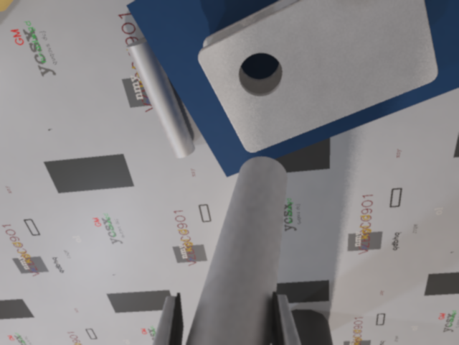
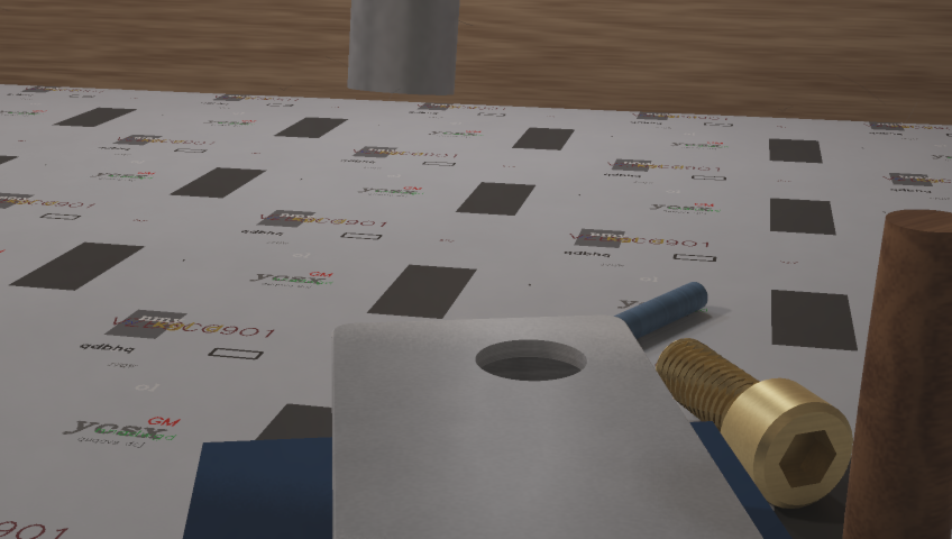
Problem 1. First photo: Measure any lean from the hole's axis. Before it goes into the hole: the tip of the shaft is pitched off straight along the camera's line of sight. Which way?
Away from the lens
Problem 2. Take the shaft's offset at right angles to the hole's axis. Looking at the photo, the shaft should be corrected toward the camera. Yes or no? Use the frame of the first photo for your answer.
Yes
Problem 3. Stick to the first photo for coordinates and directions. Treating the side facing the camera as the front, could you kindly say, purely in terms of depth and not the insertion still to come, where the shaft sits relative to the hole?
Behind it
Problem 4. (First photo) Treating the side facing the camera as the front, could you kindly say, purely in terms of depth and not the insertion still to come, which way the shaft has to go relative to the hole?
Toward the front
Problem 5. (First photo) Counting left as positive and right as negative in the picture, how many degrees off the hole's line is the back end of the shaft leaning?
7.7°
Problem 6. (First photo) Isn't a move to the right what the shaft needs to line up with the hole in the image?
Yes
